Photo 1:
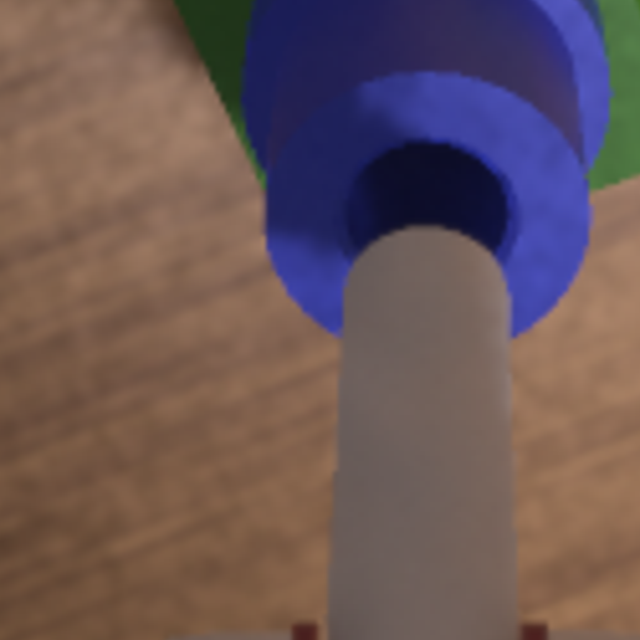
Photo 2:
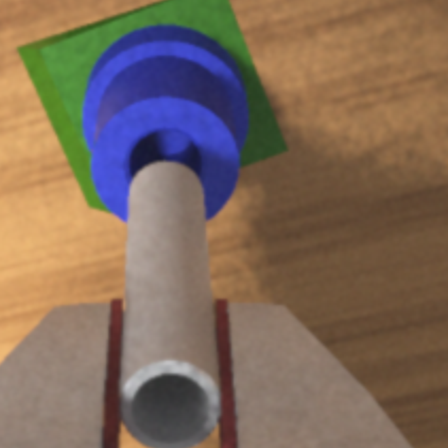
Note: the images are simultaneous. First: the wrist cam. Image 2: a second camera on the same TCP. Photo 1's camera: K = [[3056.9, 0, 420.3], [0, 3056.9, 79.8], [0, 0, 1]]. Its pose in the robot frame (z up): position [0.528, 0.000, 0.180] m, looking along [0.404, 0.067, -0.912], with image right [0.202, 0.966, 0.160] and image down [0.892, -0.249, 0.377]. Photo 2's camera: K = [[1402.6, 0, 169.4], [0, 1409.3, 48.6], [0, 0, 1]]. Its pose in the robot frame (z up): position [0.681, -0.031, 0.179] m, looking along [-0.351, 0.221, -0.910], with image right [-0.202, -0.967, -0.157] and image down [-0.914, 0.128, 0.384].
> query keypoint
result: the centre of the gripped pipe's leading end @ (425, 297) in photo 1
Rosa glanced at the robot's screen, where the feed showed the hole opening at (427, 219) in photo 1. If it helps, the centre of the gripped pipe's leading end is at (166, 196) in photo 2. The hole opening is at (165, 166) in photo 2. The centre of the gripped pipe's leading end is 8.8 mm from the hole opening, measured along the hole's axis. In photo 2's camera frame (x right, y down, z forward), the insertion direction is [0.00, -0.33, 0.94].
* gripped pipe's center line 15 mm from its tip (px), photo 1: (423, 462)
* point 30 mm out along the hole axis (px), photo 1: (429, 520)
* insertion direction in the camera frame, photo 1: [0.00, -0.44, 0.90]
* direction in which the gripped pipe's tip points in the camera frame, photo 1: [0.01, -0.49, 0.87]
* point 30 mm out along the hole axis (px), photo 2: (164, 283)
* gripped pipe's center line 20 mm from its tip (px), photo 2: (167, 268)
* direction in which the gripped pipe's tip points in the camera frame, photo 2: [-0.01, -0.28, 0.96]
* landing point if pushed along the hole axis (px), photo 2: (166, 166)
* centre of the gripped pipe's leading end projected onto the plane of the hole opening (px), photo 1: (425, 219)
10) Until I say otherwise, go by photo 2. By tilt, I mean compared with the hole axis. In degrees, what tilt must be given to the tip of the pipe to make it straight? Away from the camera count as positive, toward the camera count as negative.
-3.0°
